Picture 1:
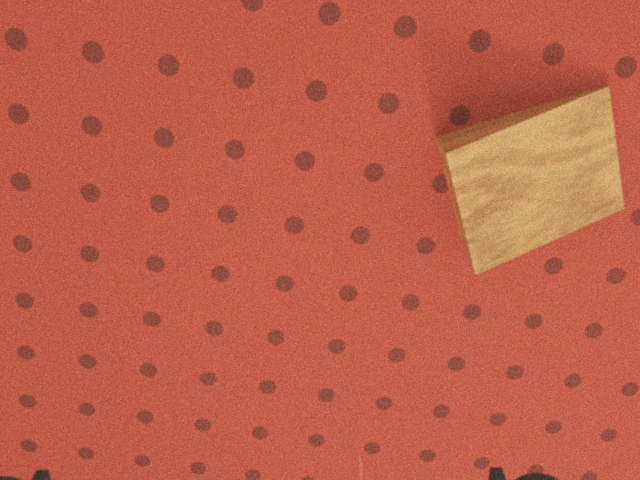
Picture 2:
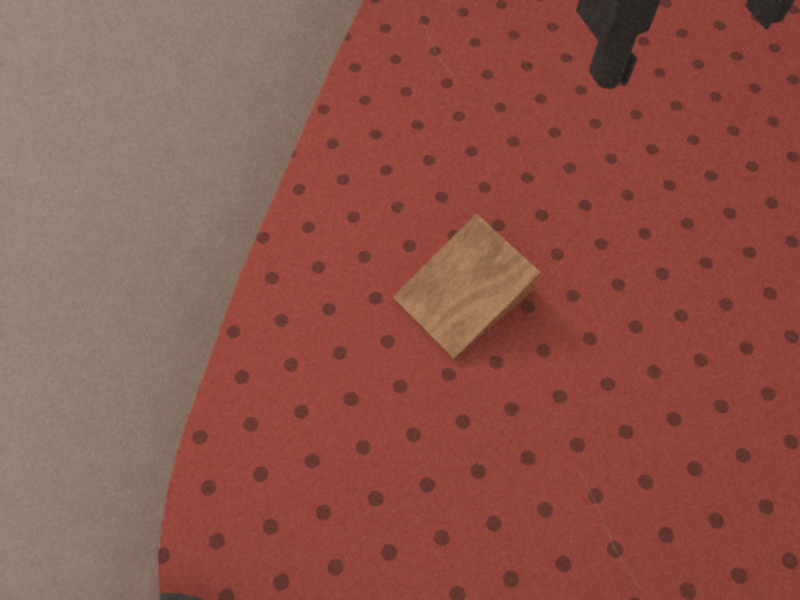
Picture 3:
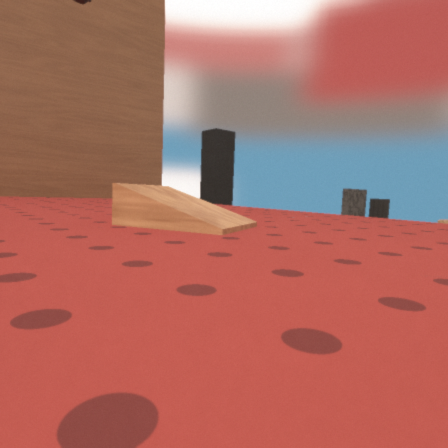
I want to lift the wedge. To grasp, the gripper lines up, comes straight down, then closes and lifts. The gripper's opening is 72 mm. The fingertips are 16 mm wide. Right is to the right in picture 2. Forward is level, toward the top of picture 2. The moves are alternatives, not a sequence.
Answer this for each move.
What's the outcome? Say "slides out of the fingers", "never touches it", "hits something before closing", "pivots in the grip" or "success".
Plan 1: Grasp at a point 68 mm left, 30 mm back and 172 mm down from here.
hits something before closing
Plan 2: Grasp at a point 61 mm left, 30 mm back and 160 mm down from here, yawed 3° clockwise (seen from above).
slides out of the fingers
